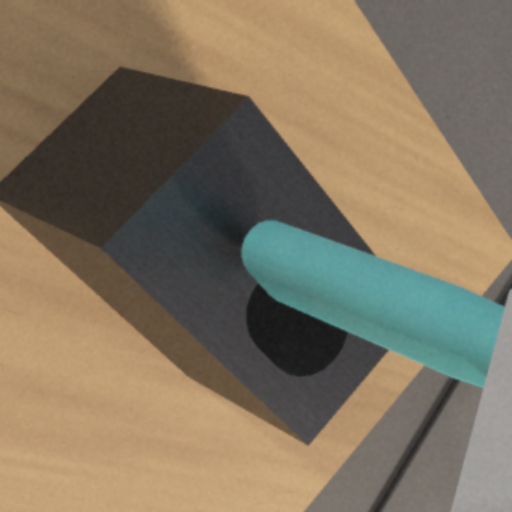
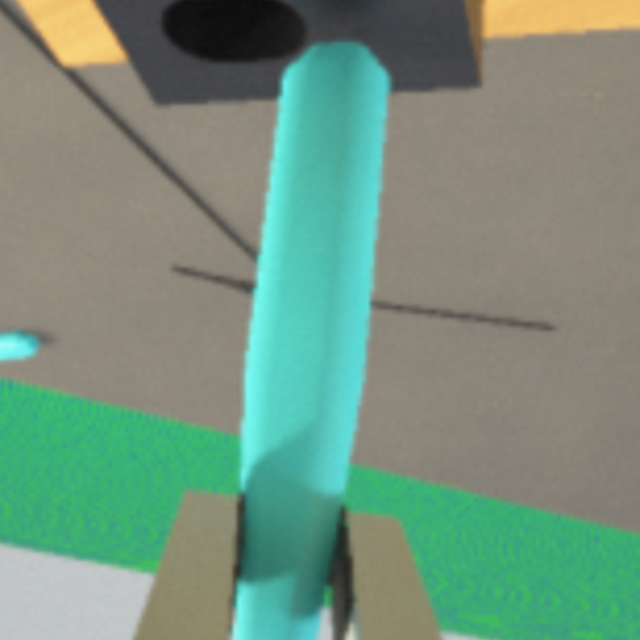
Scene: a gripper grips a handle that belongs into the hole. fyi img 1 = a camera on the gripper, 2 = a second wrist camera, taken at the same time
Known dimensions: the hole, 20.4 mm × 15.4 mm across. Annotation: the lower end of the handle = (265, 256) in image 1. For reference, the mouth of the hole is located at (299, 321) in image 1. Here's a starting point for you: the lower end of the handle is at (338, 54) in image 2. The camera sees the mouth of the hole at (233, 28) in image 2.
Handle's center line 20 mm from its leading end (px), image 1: (341, 286)
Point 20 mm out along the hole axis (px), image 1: (372, 354)
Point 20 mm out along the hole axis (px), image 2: (214, 154)
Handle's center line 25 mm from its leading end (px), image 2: (320, 220)
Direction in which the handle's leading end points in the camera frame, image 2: [0.11, -0.89, 0.44]
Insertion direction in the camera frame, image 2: [0.11, -0.89, 0.44]
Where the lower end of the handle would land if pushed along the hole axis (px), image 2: (341, 30)
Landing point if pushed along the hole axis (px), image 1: (251, 250)
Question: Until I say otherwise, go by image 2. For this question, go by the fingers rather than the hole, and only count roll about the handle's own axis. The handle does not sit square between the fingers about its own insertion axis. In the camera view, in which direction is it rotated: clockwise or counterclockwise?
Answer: Counterclockwise
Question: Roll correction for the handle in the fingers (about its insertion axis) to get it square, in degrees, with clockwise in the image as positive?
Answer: 20.6°
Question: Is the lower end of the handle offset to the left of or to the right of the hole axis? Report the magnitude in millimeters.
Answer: 14.5 mm right
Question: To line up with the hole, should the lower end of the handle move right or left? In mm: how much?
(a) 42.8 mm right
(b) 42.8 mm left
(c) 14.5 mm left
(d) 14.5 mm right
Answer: c
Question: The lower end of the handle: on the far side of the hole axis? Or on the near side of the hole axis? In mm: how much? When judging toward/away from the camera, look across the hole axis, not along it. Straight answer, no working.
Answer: 2.9 mm to the near side
